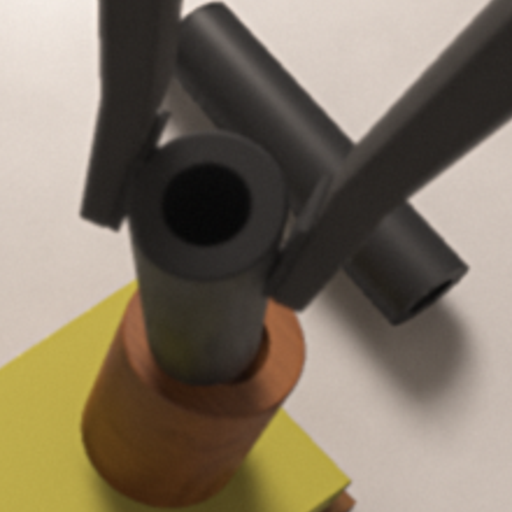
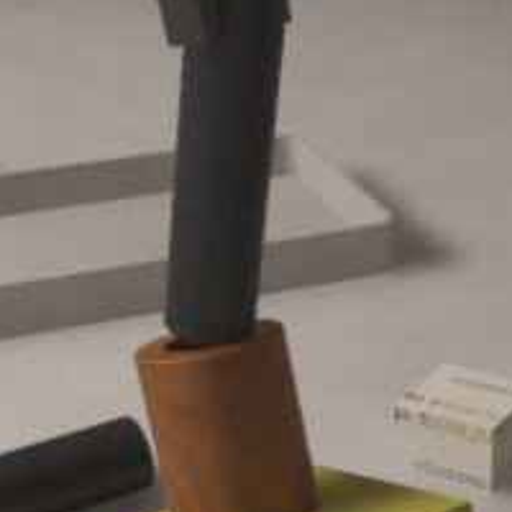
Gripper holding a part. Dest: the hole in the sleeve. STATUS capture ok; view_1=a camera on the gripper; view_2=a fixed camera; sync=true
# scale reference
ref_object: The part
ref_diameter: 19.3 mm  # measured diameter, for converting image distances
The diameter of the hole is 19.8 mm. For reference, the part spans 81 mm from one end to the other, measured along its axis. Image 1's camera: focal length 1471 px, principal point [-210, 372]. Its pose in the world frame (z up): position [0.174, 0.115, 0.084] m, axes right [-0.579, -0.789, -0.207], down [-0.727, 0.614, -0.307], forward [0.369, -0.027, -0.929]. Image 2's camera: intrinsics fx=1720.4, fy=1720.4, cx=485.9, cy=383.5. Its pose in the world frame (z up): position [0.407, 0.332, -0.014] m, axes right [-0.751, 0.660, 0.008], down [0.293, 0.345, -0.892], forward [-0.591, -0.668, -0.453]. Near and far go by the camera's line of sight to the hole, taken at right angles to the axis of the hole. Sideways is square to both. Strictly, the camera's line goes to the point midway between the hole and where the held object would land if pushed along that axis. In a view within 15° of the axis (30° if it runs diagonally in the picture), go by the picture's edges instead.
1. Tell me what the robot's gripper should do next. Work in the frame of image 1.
Swing the part's back end 5° to the right and 23° further from the camera, pivoting on its tip. Shift the part 2 mm to the right and 3 mm further from the camera. Then guide it straight in.
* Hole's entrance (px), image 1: [214, 337]
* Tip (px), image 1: [202, 332]
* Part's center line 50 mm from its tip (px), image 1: [204, 265]
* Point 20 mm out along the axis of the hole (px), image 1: [246, 279]
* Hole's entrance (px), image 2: [208, 339]
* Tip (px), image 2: [209, 323]
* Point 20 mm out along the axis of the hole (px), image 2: [189, 248]
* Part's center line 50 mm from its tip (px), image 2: [228, 101]
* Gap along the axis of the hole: 4 mm
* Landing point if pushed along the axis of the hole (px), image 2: [213, 341]
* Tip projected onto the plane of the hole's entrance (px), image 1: [197, 343]
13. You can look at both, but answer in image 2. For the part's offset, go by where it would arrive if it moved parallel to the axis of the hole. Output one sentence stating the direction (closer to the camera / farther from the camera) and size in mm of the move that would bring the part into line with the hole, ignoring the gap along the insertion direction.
Move it 3 mm farther from the camera.
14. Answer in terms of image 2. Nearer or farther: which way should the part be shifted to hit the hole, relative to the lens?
Farther
